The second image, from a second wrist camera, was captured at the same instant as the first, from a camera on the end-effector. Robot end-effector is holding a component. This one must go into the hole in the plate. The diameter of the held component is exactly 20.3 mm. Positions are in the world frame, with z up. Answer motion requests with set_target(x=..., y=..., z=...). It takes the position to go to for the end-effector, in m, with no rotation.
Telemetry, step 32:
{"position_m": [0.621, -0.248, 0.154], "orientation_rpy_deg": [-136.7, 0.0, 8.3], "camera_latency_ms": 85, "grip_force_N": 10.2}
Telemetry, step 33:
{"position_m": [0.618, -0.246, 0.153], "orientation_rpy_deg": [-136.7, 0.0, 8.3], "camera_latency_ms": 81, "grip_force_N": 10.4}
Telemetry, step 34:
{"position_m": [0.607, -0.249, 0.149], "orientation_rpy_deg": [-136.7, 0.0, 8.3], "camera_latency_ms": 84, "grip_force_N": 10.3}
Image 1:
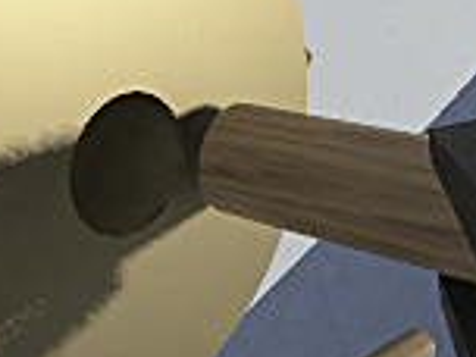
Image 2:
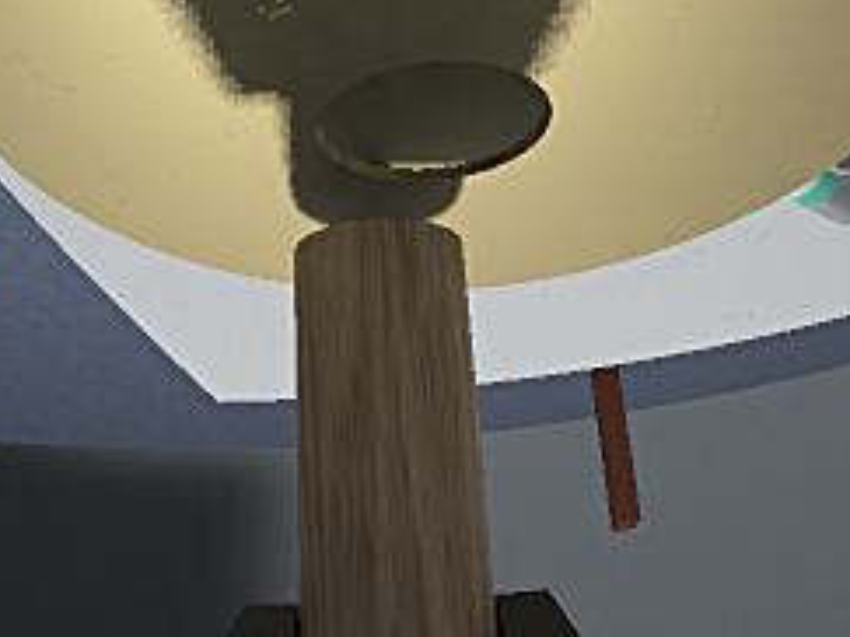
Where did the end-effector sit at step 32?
[0.621, -0.248, 0.154]
